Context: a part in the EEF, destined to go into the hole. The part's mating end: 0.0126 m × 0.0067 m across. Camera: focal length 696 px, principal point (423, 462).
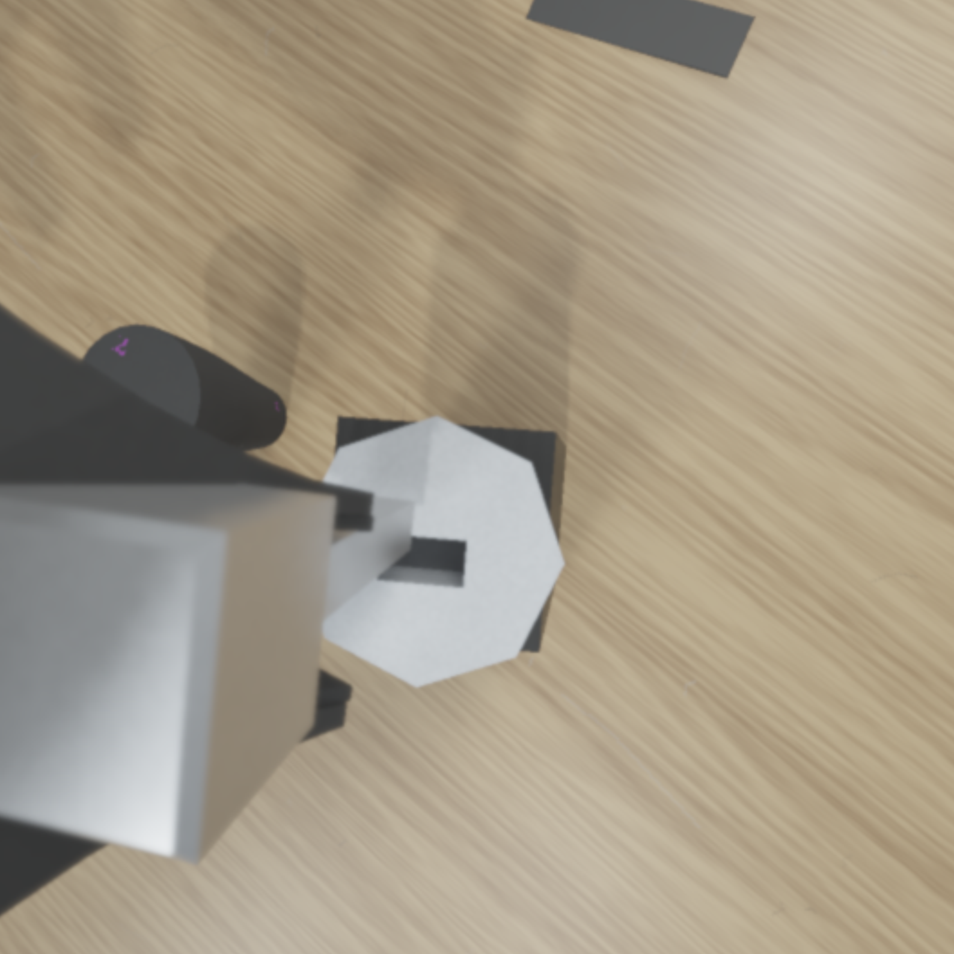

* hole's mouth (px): (421, 560)
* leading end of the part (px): (368, 519)
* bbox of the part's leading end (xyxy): [323, 489, 415, 549]
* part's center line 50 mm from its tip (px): (170, 616)
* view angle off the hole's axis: 9°
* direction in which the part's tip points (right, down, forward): [0.19, -0.05, 0.98]
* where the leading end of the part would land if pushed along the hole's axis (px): (376, 515)
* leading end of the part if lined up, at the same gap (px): (417, 568)
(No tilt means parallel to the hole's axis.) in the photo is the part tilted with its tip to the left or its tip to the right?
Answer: right
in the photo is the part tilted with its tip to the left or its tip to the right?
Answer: right
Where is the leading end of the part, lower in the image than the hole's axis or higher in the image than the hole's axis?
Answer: higher
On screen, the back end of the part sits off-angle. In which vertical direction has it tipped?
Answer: Down
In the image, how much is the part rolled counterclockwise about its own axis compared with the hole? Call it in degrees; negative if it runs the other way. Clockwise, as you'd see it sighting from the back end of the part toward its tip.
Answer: -2
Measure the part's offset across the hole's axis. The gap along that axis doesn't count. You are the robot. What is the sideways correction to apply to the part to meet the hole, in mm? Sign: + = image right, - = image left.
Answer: +6.9 mm
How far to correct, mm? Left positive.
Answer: -6.9 mm
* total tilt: 7°
